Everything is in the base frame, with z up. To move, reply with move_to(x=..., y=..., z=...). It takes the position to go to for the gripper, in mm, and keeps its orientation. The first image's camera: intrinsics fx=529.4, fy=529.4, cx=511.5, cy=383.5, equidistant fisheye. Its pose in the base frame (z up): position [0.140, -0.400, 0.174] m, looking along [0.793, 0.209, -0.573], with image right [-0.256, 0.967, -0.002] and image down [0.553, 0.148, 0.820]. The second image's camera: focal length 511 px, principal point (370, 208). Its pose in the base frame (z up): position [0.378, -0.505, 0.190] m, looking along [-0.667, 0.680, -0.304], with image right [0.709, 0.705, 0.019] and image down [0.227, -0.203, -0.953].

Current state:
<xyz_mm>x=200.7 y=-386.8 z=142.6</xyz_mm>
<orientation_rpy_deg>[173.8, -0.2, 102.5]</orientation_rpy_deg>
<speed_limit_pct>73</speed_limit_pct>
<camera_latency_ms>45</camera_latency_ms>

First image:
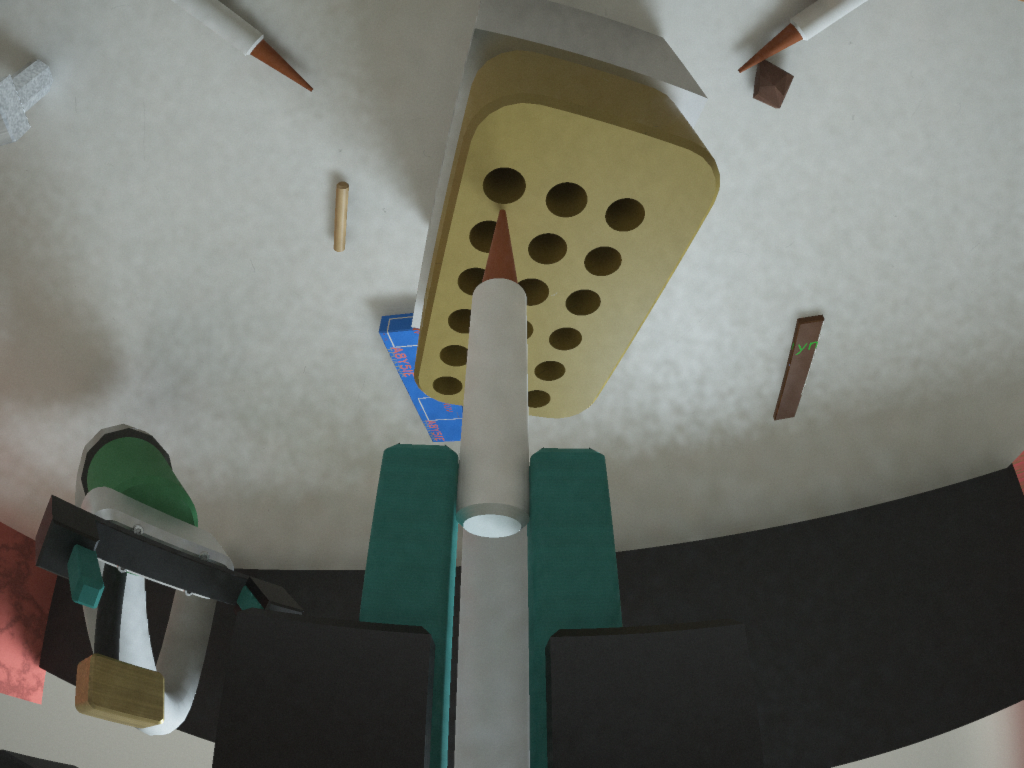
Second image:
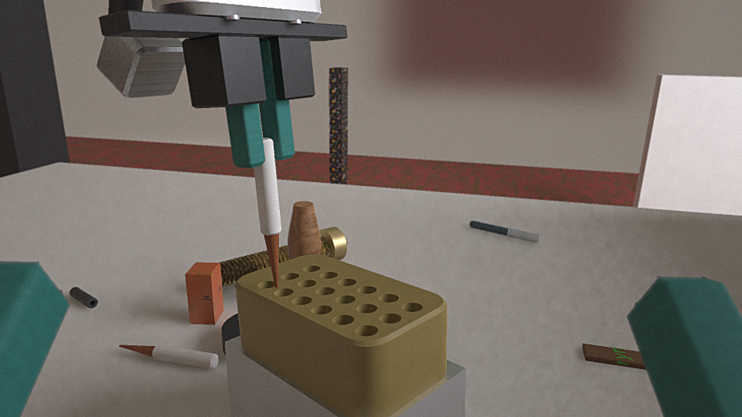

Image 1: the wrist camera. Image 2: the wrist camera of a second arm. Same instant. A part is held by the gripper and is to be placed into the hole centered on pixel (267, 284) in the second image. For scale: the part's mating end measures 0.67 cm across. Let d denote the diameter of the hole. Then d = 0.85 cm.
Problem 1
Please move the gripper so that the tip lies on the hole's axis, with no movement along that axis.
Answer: move_to(x=194.7, y=-388.0, z=142.2)
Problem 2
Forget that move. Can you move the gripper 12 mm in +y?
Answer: move_to(x=200.7, y=-374.8, z=142.6)
